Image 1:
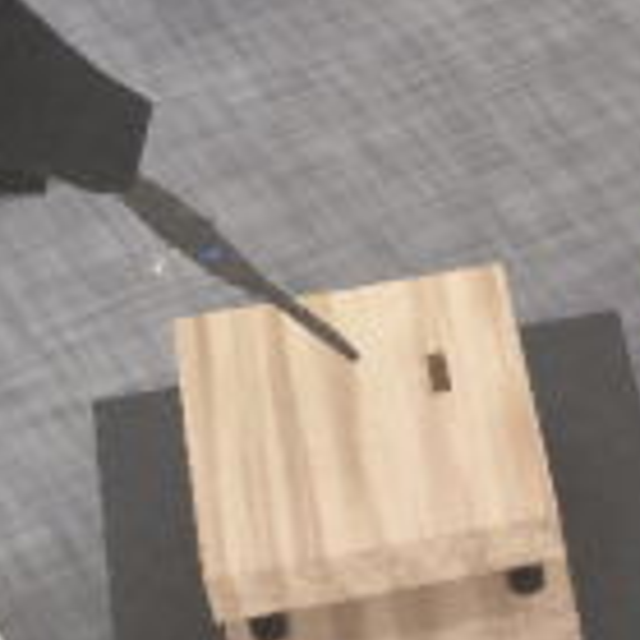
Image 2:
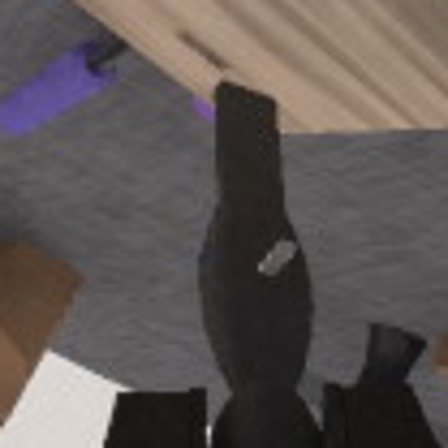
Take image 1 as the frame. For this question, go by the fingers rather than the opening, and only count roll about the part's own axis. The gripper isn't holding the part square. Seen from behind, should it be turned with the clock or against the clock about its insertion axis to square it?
It should be turned against the clock.

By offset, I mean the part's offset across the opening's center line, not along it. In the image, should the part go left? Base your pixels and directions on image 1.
No

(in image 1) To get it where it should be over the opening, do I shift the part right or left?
right

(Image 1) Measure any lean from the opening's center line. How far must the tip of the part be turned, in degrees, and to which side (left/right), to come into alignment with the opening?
32.9 degrees, left

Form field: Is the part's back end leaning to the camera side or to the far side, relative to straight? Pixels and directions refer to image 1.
The back end leans 2.4° to the camera side.

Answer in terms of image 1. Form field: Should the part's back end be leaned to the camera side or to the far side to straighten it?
The back end should be leaned 2.4° to the far side.

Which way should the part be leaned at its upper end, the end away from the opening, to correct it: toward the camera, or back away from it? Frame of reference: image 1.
Back away from it

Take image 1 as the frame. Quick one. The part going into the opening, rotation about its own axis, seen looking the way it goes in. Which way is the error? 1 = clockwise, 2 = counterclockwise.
2

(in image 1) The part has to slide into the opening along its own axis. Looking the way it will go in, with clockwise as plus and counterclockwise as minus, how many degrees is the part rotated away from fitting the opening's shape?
-22.5°
